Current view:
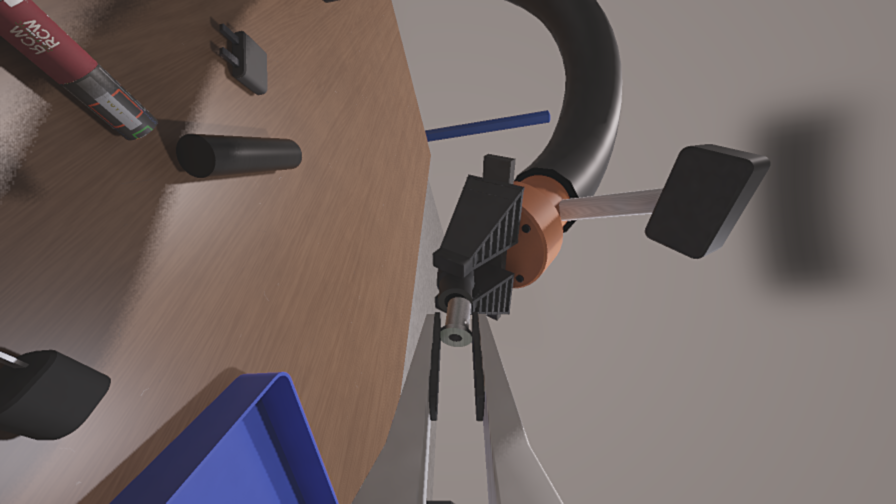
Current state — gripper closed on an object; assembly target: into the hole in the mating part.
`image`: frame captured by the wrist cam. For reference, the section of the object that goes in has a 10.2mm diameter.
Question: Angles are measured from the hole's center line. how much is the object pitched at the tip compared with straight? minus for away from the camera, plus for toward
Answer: +9°

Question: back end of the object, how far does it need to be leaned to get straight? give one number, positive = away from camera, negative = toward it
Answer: -9°

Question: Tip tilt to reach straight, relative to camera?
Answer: 9° away from the camera.

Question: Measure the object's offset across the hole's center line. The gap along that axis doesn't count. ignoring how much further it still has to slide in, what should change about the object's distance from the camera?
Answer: make it farther

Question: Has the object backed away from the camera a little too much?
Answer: No

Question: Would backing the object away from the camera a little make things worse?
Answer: No

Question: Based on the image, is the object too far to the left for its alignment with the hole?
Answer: No

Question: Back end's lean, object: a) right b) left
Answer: b

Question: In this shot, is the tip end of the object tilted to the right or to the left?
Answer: It's tilted to the right.

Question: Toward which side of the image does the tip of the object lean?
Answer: Right
